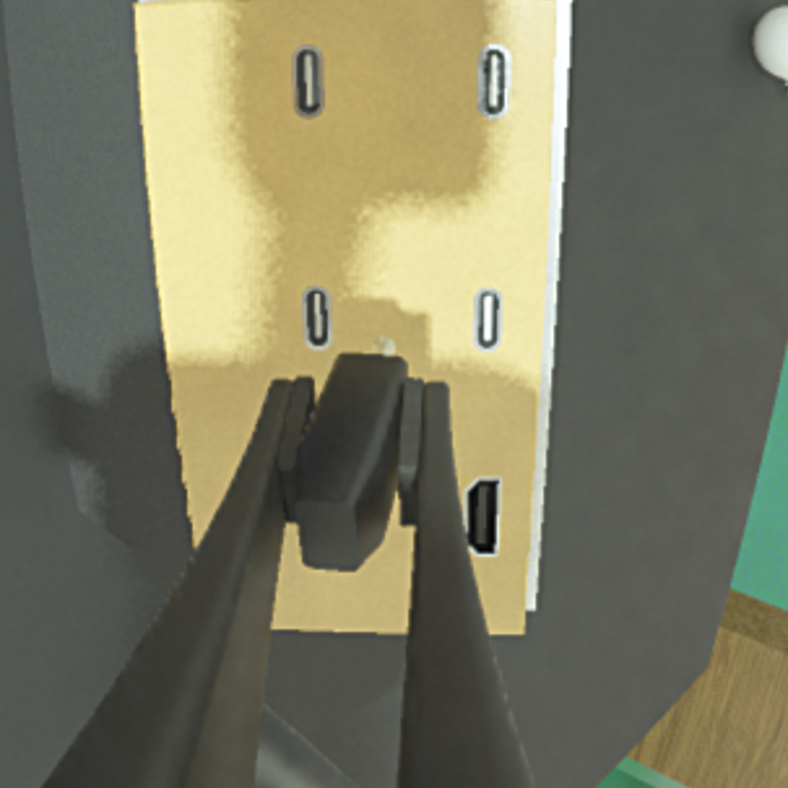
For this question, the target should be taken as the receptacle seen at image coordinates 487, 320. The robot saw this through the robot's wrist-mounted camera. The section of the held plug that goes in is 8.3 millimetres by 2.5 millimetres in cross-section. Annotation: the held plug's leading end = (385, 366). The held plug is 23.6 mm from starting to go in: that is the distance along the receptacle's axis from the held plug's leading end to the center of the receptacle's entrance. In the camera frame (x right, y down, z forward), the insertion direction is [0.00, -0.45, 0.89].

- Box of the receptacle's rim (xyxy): [477, 291, 498, 347]
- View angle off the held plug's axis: 33 degrees
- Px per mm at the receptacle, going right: 7.1
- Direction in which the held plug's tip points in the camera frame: [0.12, -0.54, 0.84]
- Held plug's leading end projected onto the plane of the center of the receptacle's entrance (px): (397, 293)
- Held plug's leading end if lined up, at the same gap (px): (492, 397)
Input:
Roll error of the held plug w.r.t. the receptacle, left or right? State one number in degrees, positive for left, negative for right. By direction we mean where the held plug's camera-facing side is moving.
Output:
0
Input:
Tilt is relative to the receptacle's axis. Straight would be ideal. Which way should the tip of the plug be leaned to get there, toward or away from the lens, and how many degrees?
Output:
Away from the lens, 6°
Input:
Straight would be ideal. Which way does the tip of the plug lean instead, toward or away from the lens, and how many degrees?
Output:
Toward the lens, 6°
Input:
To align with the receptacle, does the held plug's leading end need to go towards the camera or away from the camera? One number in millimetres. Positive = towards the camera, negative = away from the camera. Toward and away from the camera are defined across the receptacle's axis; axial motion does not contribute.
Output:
-3.4
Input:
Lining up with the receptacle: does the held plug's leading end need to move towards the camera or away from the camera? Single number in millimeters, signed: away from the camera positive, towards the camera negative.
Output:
3.4
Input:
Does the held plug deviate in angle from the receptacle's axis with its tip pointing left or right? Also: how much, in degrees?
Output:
Right, 6 degrees
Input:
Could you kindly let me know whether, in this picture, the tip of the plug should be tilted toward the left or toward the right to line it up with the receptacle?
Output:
The tip should be tilted toward the left.
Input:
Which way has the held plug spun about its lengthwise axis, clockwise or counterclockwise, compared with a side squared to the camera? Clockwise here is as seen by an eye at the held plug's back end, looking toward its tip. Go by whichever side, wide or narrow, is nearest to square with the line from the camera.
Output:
Counterclockwise
